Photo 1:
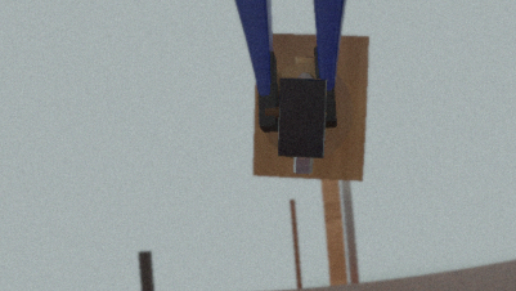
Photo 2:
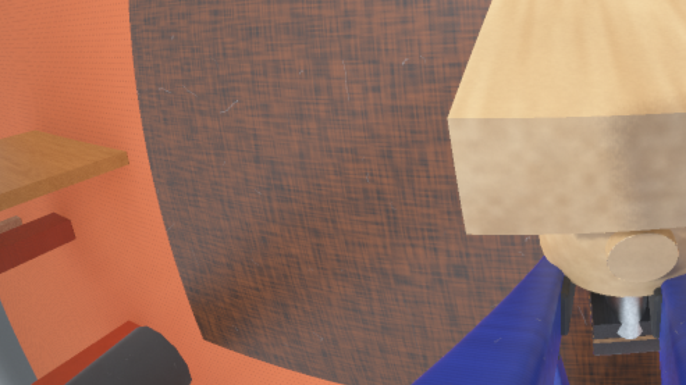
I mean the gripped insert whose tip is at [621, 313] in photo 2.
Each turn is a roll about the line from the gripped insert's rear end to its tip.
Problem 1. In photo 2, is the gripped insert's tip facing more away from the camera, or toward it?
away

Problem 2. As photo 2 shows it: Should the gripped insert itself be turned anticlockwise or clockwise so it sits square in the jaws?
clockwise

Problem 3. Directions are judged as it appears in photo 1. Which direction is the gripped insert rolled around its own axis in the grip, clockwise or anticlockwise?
clockwise
